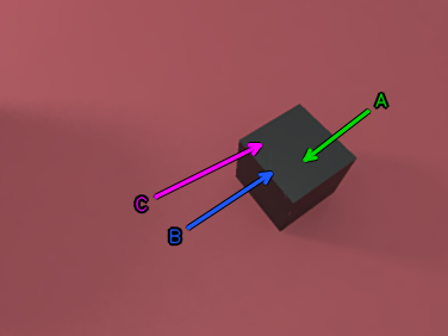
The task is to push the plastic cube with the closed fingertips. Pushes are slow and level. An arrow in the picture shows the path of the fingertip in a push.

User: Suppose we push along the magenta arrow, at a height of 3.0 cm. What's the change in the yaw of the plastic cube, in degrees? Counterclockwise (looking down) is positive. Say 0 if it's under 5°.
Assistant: -22
